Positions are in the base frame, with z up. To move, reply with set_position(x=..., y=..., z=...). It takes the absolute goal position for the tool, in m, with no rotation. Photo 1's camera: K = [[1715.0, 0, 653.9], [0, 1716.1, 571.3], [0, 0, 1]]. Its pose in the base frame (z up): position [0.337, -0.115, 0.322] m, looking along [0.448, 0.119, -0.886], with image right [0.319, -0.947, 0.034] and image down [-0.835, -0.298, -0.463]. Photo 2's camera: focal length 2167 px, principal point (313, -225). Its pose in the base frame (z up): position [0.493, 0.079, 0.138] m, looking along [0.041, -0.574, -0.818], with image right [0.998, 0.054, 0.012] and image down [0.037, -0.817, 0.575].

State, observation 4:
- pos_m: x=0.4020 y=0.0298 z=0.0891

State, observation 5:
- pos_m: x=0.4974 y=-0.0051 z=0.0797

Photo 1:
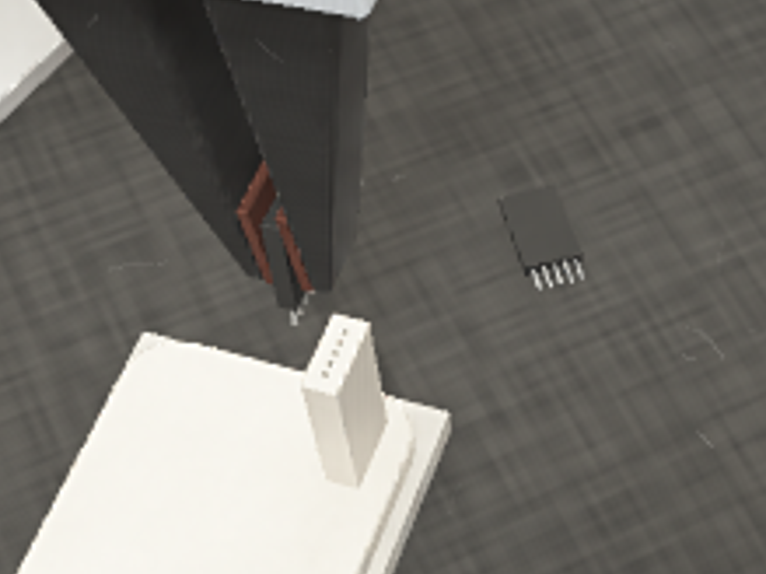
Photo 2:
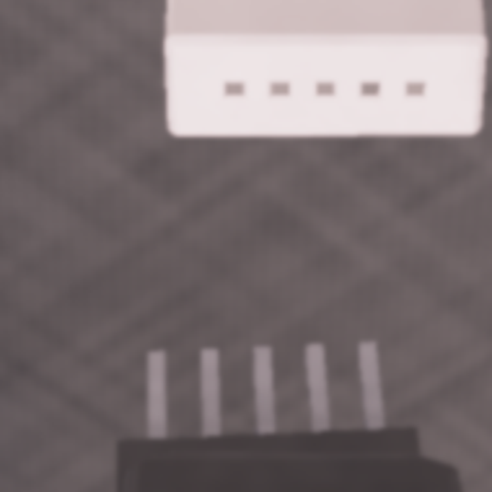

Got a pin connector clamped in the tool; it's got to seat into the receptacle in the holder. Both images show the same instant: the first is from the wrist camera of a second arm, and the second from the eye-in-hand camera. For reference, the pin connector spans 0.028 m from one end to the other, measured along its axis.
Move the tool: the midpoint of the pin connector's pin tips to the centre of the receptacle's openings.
set_position(x=0.5009, y=-0.0064, z=0.0600)
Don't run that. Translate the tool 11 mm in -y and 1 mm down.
set_position(x=0.4974, y=-0.0161, z=0.0787)
